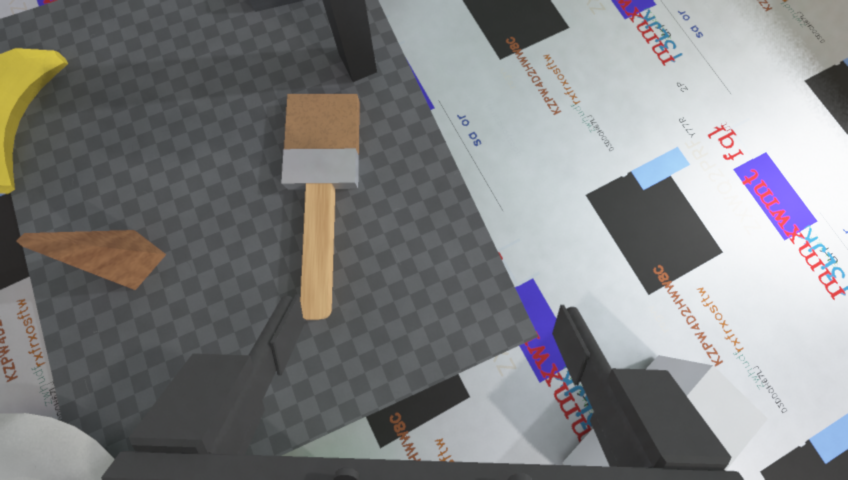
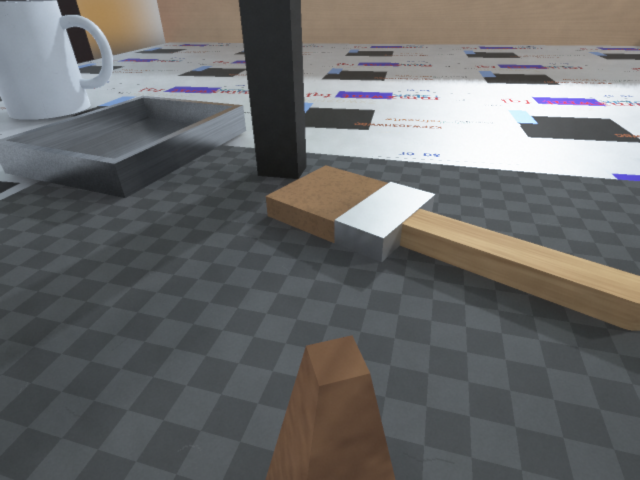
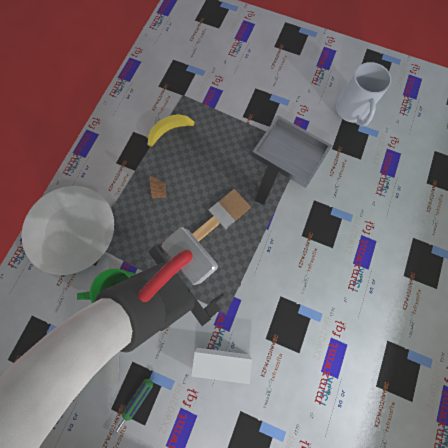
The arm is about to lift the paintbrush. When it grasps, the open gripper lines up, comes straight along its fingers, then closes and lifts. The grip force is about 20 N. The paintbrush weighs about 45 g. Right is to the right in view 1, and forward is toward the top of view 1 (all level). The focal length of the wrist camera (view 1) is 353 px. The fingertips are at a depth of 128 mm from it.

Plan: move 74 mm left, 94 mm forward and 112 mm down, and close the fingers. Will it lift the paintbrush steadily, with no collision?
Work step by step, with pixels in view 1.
Open fingertips: (256, 175) and (384, 180)
Their height above the table: 11 mm
Way in: clear.
The fingers overlap it by 7 mm from their tips.
Width at the pads: 51 mm
Once gripped, the pads press on it head-on.
Weight: about 45 g
Center of mass: (321, 179)
The pads can hold that.
Answer: Yes.

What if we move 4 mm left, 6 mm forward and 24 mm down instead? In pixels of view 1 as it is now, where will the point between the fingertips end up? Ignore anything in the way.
(417, 298)

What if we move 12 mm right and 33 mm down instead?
(454, 313)

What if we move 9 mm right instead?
(454, 314)

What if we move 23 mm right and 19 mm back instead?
(495, 369)

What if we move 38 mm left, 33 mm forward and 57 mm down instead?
(354, 249)

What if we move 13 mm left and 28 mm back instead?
(390, 395)

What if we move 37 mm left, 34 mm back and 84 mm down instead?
(360, 372)

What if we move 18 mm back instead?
(429, 366)
